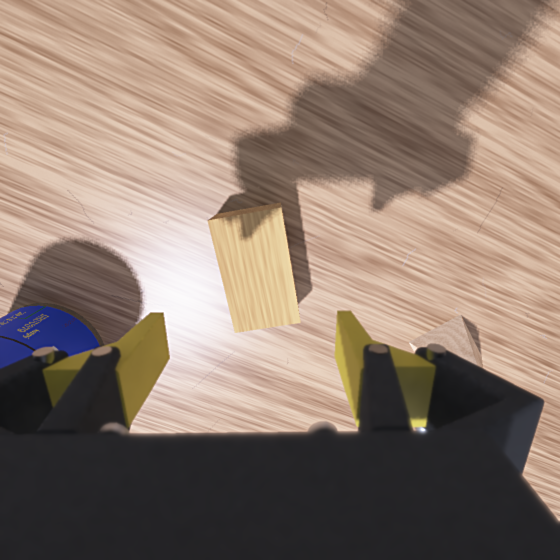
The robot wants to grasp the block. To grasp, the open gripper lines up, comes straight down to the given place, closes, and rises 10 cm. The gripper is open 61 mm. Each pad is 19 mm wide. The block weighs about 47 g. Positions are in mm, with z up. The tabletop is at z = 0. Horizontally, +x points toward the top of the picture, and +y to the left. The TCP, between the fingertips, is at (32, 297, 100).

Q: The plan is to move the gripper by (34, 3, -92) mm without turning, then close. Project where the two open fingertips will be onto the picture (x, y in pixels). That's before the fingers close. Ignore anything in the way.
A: (205, 210) and (307, 209)

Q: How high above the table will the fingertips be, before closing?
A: 8 mm

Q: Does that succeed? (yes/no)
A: yes
